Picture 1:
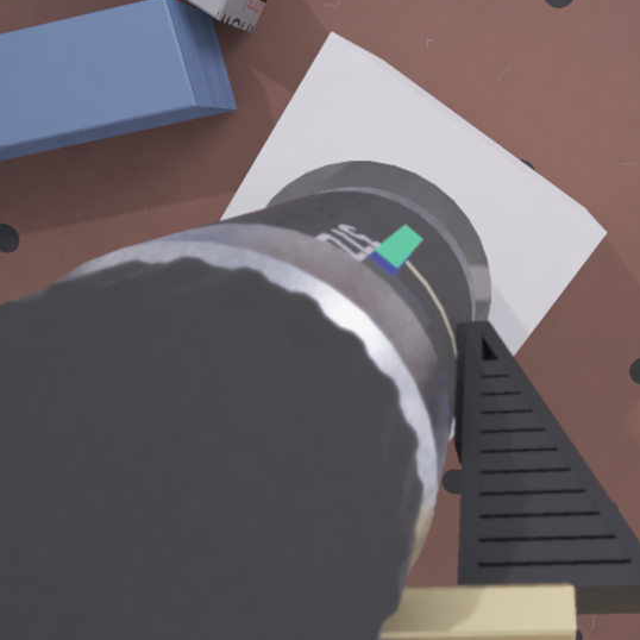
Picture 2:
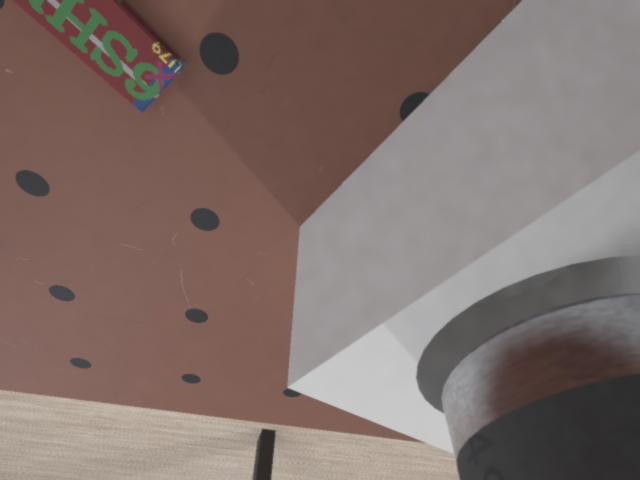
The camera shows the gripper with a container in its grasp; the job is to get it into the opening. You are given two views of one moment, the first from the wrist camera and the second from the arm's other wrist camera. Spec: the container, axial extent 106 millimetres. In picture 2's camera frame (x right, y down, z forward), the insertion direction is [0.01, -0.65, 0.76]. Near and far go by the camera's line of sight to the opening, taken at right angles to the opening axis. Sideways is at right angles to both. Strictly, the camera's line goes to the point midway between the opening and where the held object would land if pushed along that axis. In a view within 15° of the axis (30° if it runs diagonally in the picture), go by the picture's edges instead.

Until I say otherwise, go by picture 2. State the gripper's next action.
It's lined up and straight, so push it straight in.
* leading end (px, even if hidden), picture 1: (363, 300)
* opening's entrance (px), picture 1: (366, 289)
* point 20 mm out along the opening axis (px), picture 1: (347, 308)
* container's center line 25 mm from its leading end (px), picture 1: (339, 326)
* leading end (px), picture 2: (579, 377)
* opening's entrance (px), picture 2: (565, 363)
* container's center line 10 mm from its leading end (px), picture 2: (607, 427)
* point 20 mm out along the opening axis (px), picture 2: (622, 466)
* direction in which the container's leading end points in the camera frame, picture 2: [0.02, -0.65, 0.76]
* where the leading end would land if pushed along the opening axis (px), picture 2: (568, 358)
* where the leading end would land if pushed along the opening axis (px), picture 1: (367, 296)
